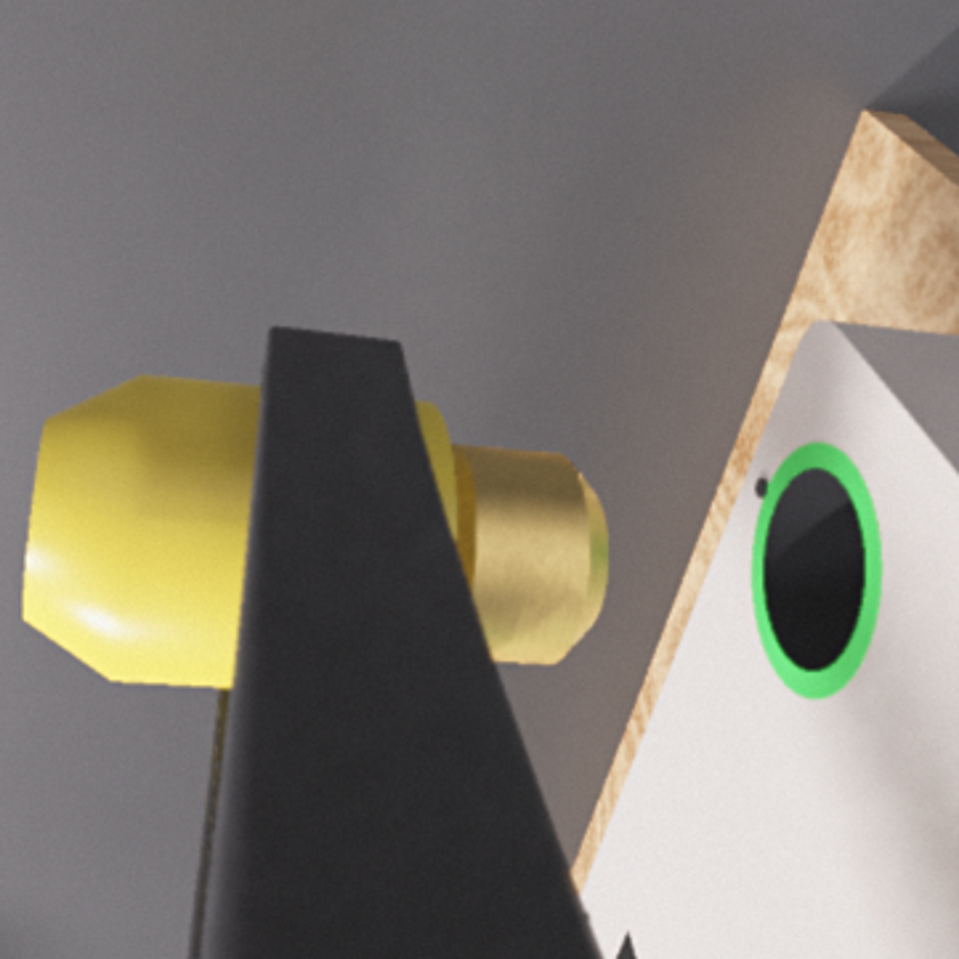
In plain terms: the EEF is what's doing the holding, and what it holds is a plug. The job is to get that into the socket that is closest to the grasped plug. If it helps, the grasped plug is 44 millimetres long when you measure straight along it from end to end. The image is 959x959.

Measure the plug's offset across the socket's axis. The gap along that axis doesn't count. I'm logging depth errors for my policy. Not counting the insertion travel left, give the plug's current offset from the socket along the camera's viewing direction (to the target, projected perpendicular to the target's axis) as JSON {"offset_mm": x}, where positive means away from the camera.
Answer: {"offset_mm": -3.2}

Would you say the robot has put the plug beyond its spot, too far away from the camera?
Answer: No

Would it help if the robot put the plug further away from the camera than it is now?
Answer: Yes

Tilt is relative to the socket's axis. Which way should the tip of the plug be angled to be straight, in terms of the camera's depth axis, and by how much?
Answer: Toward the camera, 2°

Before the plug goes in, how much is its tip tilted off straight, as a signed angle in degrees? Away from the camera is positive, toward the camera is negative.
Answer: +2°

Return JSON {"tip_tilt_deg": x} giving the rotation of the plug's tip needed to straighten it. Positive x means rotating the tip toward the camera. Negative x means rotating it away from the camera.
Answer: {"tip_tilt_deg": 2}

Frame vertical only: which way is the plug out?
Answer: Toward the bottom

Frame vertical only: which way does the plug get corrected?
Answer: Toward the top
